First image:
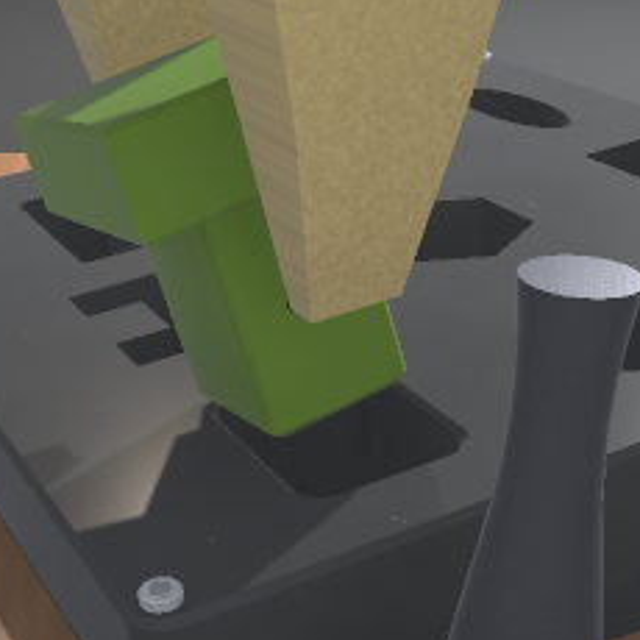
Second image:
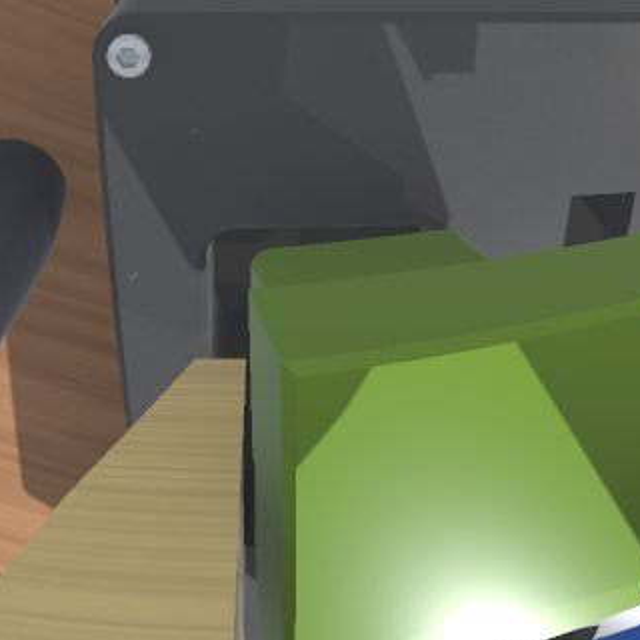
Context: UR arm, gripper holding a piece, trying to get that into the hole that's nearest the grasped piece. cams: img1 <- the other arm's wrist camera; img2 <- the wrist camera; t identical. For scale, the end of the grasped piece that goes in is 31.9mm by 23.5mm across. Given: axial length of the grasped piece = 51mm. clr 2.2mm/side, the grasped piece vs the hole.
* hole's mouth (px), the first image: [333, 421]
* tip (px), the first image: [299, 387]
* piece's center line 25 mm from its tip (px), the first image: [251, 236]
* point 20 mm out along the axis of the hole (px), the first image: [324, 303]
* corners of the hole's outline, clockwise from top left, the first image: [204, 401], [352, 353], [474, 442], [309, 501]
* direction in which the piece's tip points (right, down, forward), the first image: [0.31, 0.85, 0.43]
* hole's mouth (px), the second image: [326, 308]
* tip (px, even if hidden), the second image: [357, 309]
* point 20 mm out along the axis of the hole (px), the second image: [337, 391]
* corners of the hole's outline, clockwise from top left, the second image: [204, 231], [450, 226], [432, 372], [210, 378]
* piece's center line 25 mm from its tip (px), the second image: [418, 395]
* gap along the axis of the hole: 5.3 mm
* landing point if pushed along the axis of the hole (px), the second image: [353, 290]
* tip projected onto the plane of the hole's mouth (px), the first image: [302, 417]
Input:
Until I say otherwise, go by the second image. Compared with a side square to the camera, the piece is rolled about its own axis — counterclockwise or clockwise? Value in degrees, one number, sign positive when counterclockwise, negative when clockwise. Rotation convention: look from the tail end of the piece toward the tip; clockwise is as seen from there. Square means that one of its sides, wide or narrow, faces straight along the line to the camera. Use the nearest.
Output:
-32
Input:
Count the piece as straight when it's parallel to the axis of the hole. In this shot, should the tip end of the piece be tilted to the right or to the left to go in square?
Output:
It should be tilted to the right.
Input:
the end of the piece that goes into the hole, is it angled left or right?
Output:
left
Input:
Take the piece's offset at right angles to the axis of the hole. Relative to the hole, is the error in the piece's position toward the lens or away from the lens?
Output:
Toward the lens
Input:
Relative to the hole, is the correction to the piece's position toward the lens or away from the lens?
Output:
Away from the lens
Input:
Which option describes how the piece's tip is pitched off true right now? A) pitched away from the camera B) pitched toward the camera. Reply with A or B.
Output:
A
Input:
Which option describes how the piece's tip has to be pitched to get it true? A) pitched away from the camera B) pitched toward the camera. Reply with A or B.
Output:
B
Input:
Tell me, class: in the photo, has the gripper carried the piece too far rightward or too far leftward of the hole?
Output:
It has carried it too far rightward.
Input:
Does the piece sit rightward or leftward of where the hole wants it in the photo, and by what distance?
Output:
Rightward, 4.6 mm
